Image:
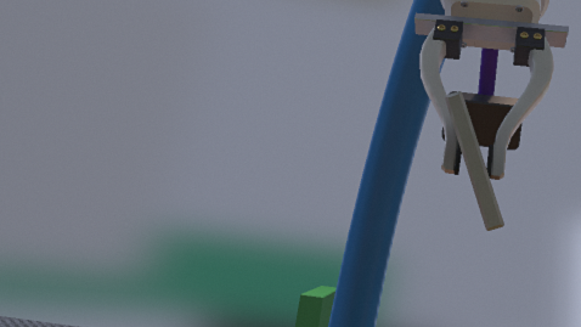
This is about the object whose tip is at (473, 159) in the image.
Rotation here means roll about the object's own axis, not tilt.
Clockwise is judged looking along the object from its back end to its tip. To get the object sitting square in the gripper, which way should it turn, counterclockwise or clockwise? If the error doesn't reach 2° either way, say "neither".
counterclockwise
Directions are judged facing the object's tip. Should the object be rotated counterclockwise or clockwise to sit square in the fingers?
clockwise
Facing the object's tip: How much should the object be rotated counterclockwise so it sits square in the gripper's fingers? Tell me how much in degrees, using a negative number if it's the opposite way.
-24.1
